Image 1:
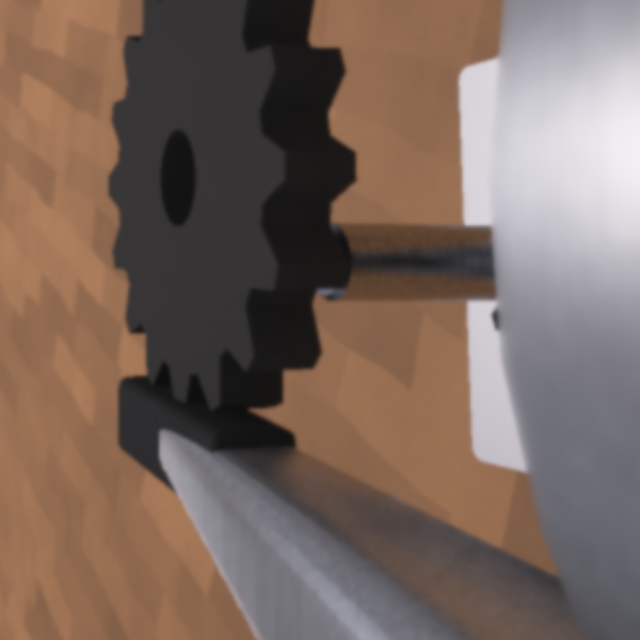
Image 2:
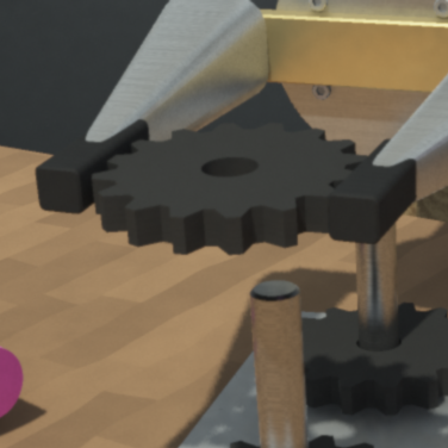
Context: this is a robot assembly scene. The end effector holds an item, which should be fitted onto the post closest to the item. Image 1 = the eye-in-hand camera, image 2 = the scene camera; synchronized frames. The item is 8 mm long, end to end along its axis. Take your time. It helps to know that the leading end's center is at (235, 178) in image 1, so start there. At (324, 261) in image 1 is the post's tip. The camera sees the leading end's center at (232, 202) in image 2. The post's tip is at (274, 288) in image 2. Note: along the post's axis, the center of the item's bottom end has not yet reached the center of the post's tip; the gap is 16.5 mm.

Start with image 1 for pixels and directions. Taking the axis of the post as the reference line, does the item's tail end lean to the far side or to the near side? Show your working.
If it were straight, the item would be seen about 64° from end-on
It's seen about 66° from end-on
Its tail end leans 66 - 64 = 2° to the far side, so its leading end points to the near side
Answer: far side

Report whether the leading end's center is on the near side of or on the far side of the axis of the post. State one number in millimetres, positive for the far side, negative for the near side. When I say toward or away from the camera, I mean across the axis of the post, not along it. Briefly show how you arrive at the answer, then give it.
Image 1: leading end at (235, 178), post at (324, 261)
Image 2: leading end at (232, 202), post at (274, 288)
Let g be the gap along the axis, d the offset away from image 1's camera, and s the offset downward in image 1
s ≈ -10.9 mm
In image 1 it looks 10.8 mm out along the axis: 0.86 g + 0.52 d + 0.02 s = 10.8
In image 2 it looks 18.8 mm out along the axis: 0.93 g - 0.34 d - 0.13 s = 18.8
Solving: g = 16.5 mm, d = -6.1 mm
Answer: -6.1

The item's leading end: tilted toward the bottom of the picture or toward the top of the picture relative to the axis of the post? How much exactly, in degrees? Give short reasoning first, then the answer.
Leading end at (235, 178)
10 mm back along its center line: (162, 178)
If it were straight, that would be at (163, 176)
The difference has a component of 1.6 px toward the bottom of the picture
At about 7.9 px/mm, that's 1.6 / 7.9 = 0.2 mm
Its tail end leans asin(0.2 / 10) = 1° that way, so its leading end points toward the top of the picture
Answer: up, 1 degree

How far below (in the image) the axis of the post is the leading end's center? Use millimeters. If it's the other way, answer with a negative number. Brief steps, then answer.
Leading end at (235, 178), post at (324, 261)
Gap along the axis ≈ 16.5 mm
Pushed straight on, it lands at (348, 181)
Its miss has a component of 80.6 px toward the top of the picture
Scale that way ≈ 7.4 px/mm
Offset = 80.6 / 7.4 = 10.9 mm
Answer: -10.9

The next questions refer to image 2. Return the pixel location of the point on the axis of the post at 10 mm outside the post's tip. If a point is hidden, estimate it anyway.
(271, 243)

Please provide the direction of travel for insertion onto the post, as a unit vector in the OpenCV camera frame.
[0.06, 0.89, 0.45]

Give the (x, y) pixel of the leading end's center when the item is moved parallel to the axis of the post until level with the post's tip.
(237, 274)

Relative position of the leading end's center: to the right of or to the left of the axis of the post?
left

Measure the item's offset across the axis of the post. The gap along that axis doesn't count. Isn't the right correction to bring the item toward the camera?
Yes

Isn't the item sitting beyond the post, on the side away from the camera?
Yes
